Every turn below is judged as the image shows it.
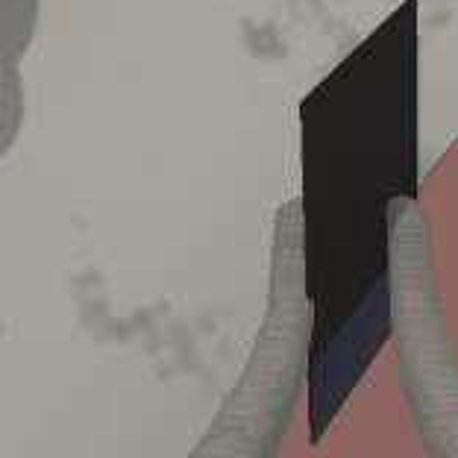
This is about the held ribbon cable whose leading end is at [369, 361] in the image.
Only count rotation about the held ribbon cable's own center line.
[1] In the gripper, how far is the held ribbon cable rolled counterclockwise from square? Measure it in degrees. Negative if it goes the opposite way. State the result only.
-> -27
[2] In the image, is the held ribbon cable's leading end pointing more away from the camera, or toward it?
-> away
